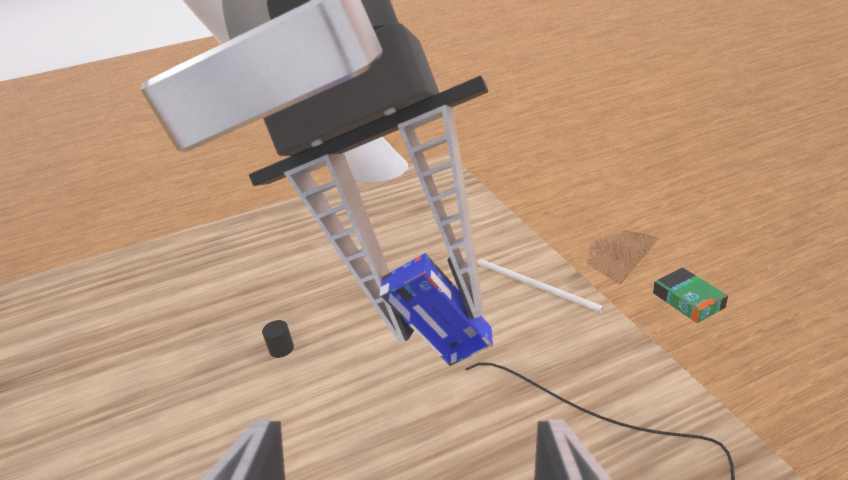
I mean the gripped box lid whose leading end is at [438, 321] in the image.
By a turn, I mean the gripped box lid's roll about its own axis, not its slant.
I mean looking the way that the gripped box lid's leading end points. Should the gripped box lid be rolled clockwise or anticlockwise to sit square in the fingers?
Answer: anticlockwise
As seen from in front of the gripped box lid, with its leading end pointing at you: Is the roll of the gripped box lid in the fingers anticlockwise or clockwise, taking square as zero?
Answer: anticlockwise
